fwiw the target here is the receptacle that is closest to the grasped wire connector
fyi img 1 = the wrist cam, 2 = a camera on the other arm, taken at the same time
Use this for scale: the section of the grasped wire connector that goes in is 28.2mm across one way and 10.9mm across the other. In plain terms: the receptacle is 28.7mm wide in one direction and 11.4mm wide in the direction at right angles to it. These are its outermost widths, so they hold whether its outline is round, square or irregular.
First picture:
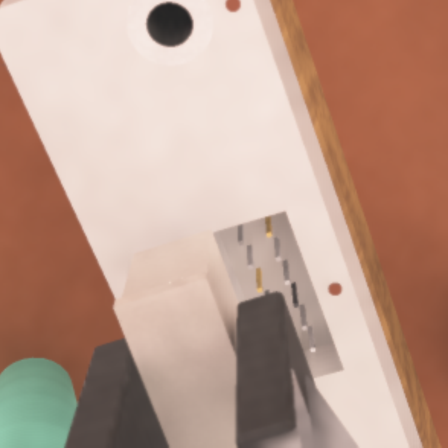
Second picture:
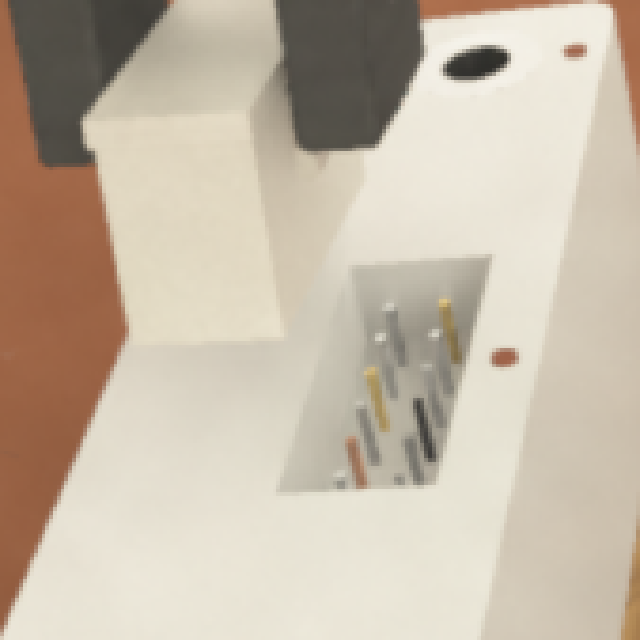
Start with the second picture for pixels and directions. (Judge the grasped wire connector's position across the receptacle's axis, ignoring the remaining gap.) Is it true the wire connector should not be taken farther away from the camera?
Yes
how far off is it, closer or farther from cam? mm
farther, 6.7 mm
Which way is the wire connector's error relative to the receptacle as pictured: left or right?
Left
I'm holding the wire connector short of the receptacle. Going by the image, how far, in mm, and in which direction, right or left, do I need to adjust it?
7.4 mm, right
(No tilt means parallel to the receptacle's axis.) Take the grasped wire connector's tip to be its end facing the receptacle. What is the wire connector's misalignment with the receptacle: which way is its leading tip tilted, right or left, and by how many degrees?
Left, 5.2 degrees
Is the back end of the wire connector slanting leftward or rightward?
It slants rightward.
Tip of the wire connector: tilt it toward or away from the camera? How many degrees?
Away, 7.5°
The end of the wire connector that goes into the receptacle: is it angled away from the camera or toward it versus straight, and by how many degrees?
Toward the camera, 7.5°
